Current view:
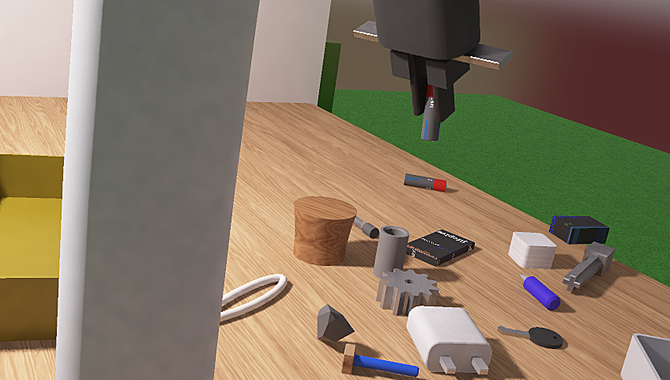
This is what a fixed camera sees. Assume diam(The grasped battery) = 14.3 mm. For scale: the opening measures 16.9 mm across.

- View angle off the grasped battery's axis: 79°

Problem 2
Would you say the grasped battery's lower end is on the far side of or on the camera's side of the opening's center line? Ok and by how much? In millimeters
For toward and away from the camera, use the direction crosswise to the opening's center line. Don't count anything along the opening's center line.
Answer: Unclear from this view: probably between 14.0 mm to the far side and 25.0 mm to the far side. I'd look again from closer, or from another side.
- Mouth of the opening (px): (395, 231)
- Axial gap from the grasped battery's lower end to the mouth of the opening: 76.9 mm

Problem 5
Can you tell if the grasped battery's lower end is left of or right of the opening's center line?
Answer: Right

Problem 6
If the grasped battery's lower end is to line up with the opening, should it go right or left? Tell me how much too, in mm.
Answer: Left, 14.1 mm
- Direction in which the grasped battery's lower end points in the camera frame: [-0.09, 0.96, 0.28]
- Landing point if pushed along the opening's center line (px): (413, 225)
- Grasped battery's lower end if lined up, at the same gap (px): (411, 142)
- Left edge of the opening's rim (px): (385, 229)

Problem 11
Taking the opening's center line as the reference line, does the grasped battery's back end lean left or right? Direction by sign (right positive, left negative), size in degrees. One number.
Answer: -3

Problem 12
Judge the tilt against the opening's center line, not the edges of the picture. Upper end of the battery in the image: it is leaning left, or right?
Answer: left
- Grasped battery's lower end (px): (429, 139)
